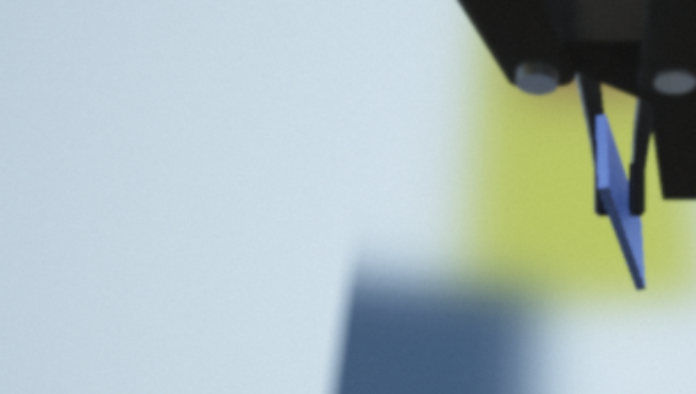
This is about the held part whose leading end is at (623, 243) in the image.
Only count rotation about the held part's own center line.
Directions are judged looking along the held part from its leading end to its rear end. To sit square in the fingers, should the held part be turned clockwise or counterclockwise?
clockwise
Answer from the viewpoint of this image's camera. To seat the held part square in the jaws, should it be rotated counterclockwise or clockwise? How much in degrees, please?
clockwise, 17°
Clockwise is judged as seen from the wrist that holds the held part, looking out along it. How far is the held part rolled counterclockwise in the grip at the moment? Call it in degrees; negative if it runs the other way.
-17
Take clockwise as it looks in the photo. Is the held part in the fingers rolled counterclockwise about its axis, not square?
yes
